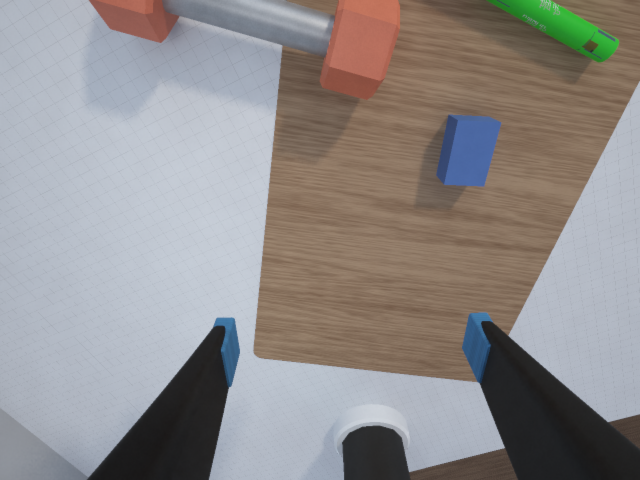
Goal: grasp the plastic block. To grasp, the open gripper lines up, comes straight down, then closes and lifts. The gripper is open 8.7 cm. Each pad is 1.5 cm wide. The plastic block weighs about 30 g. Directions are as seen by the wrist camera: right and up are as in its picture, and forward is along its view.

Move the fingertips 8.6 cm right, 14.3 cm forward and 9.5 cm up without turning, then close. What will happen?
It's held firmly, and lifts cleanly.

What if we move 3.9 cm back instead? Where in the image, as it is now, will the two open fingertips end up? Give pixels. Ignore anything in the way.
(207, 370) and (519, 365)

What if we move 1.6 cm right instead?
(279, 335) and (506, 331)

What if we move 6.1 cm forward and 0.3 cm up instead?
(261, 301) and (421, 298)

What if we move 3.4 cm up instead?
(237, 247) and (464, 242)
